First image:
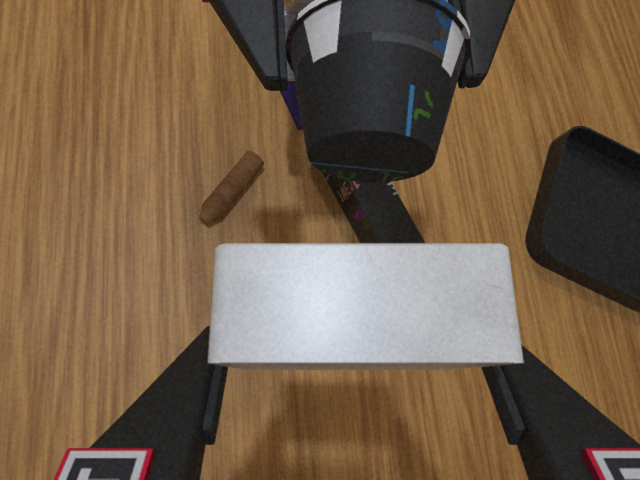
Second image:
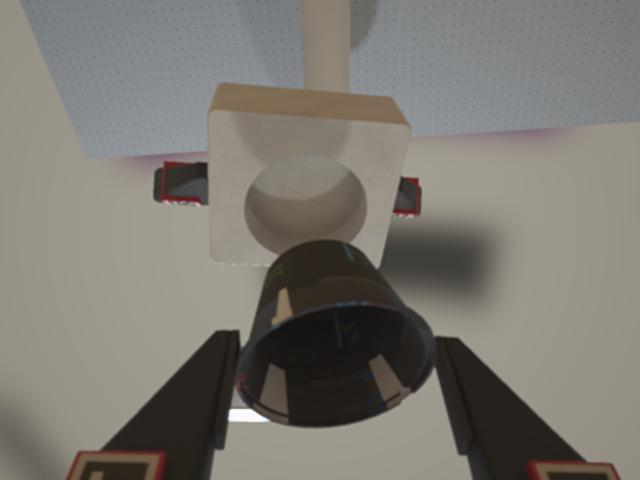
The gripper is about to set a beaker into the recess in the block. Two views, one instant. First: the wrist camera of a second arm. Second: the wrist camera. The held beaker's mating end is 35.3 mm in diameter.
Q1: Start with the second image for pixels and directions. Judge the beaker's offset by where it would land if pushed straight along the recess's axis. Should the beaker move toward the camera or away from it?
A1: toward
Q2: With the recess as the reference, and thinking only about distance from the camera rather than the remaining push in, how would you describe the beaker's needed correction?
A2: Closer to the camera
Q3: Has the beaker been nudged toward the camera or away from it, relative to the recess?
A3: Away from it
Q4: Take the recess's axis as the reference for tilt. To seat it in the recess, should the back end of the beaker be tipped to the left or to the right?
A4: left
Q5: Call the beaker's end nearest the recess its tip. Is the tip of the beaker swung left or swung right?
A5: It's swung left.
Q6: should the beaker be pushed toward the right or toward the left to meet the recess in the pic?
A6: toward the left
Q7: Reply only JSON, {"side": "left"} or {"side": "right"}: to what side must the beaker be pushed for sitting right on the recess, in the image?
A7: {"side": "left"}
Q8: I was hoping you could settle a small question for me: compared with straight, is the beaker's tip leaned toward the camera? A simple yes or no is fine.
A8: Yes
